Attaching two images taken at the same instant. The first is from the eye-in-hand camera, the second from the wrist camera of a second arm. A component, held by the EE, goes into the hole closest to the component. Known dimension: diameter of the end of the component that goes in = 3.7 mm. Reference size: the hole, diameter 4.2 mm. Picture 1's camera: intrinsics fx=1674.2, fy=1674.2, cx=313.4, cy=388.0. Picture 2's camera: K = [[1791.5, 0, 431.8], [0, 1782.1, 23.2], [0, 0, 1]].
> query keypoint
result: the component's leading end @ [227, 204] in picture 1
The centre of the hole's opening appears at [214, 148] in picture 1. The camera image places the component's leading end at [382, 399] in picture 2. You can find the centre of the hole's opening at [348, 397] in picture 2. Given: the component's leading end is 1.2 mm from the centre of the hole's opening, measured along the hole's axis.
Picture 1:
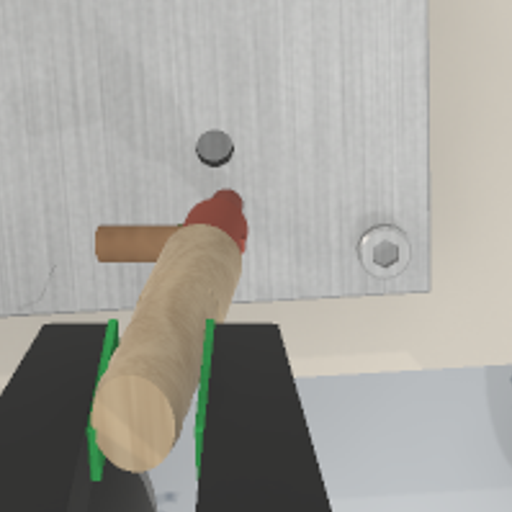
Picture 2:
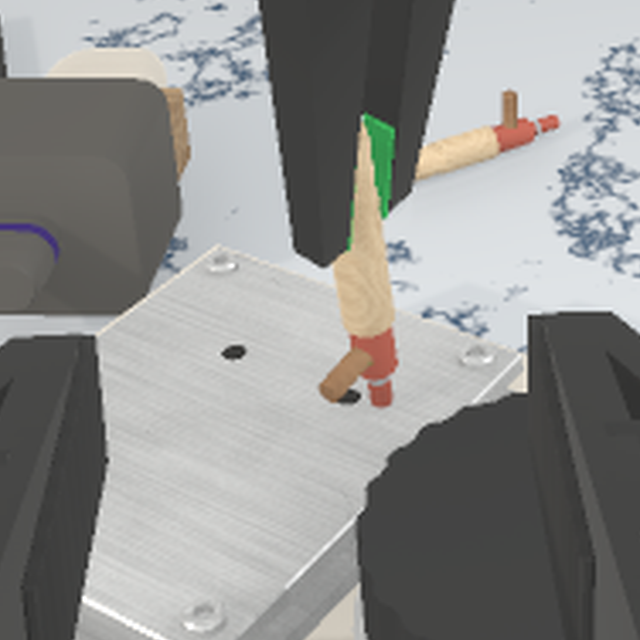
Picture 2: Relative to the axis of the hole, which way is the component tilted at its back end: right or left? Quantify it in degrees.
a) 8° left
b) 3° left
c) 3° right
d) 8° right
b

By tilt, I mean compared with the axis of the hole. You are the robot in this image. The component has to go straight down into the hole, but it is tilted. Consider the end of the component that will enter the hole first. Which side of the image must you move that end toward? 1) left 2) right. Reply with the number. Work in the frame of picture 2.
1
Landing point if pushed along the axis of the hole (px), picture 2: [382, 405]
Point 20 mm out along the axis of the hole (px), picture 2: [338, 294]
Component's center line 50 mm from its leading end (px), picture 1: [147, 390]
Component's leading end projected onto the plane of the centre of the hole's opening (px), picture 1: [226, 201]
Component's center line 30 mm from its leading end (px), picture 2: [360, 265]

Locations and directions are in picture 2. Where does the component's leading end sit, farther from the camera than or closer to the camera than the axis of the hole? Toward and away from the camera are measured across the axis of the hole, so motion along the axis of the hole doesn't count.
Closer

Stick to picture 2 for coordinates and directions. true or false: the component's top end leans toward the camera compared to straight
true

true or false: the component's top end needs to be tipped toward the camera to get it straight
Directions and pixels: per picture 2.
false

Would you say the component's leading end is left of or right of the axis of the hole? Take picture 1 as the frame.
Right
